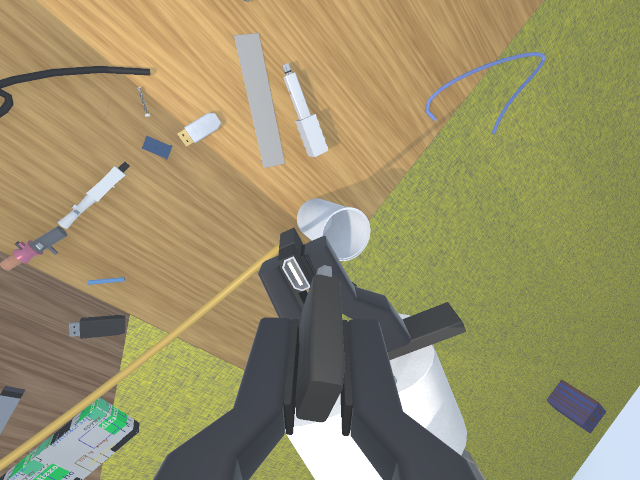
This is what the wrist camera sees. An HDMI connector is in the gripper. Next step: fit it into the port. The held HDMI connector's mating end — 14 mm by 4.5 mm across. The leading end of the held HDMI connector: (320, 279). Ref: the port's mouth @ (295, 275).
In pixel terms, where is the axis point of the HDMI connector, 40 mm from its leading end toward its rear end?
(318, 375)
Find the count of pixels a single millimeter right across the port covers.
2.6
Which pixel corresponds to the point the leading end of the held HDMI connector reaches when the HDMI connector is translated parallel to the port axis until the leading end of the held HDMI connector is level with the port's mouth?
(319, 269)
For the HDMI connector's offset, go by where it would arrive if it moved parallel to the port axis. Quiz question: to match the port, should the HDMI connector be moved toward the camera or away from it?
Away from it
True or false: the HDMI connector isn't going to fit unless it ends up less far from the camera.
False
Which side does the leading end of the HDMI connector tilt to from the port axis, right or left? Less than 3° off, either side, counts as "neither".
right
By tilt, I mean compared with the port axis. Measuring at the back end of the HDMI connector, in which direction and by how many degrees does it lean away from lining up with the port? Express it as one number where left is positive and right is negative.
+5°
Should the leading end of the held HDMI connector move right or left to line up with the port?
left
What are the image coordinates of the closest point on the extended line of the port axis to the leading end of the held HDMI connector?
(295, 285)
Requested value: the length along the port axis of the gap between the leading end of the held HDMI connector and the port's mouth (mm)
7.1 mm
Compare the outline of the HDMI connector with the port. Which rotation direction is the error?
Clockwise
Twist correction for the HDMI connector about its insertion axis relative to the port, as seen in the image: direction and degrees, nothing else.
counterclockwise 39°
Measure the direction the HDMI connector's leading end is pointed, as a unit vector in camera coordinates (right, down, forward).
[0.01, -0.55, 0.83]
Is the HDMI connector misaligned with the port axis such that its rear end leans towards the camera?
no
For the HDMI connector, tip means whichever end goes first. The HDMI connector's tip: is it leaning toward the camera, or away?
toward
